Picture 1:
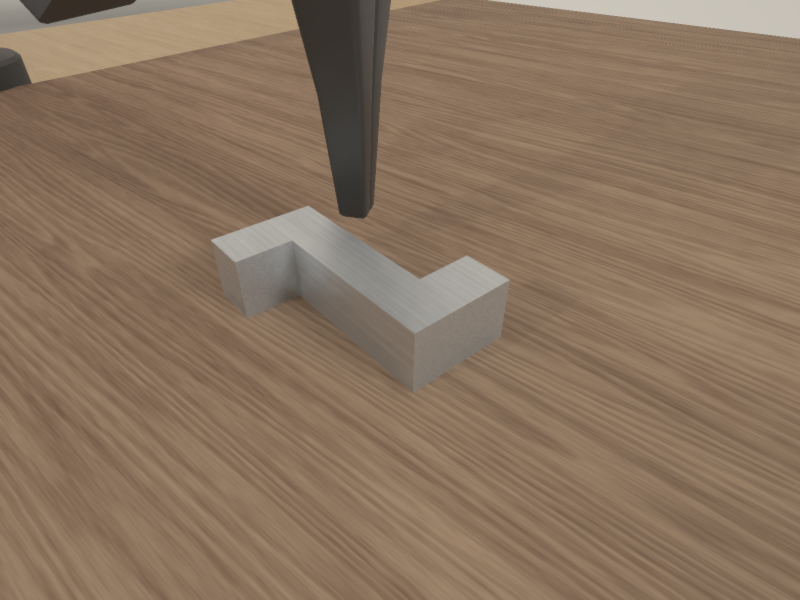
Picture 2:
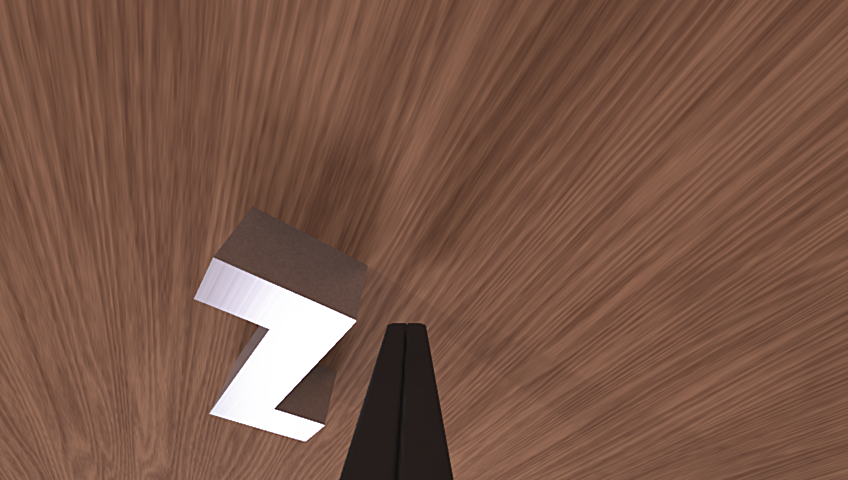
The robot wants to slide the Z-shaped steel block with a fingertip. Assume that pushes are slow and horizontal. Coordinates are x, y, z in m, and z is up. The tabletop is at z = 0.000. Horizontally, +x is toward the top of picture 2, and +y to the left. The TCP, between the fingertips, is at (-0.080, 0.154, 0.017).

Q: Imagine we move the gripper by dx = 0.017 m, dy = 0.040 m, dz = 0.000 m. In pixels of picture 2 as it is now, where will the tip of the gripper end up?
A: (283, 298)

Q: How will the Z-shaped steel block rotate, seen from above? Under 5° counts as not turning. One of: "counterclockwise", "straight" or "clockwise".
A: counterclockwise
